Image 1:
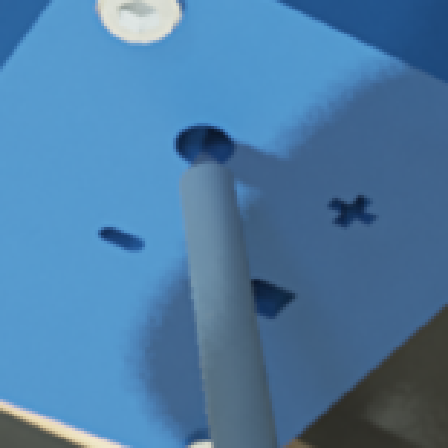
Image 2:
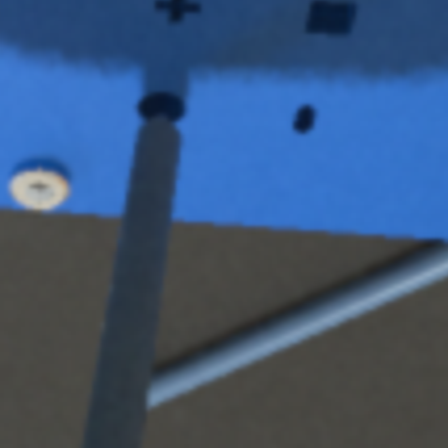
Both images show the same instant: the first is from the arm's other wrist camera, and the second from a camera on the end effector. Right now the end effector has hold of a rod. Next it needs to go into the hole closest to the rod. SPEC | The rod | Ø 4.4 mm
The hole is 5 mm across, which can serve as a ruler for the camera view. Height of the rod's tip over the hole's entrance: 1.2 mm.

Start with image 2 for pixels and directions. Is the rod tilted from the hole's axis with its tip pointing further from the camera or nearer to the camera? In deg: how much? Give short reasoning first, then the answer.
Tip at (162, 118)
30 mm back along its center line: (123, 369)
If it were straight, that would be at (167, 409)
The difference has a component of 32.6 px nearer to the camera
At about 6.77 px/mm, that's 32.6 / 6.77 = 4.8 mm
Its back end leans asin(4.8 / 30) = 9° that way, so its tip points further from the camera
Final answer: Further, 9°

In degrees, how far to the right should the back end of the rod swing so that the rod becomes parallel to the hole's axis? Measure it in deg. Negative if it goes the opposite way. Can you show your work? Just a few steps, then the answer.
Tip at (162, 118)
30 mm back along its center line: (123, 369)
If it were straight, that would be at (167, 409)
The difference has a component of 42.4 px to the left
At about 12.52 px/mm, that's 42.4 / 12.52 = 3.4 mm
Its back end leans asin(3.4 / 30) = 7° that way, so its tip points to the right
Final answer: 7

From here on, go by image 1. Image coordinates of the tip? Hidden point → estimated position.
(203, 157)

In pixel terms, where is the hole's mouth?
(204, 146)

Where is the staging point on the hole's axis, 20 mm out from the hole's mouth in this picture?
(180, 357)

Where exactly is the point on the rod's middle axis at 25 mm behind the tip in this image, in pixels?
(241, 424)

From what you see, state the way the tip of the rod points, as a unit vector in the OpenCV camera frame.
[-0.16, -0.57, 0.81]

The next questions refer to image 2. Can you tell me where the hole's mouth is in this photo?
(161, 108)

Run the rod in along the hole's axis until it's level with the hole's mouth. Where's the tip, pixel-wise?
(161, 108)

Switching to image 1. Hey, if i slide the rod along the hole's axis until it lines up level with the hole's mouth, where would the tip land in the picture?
(204, 146)
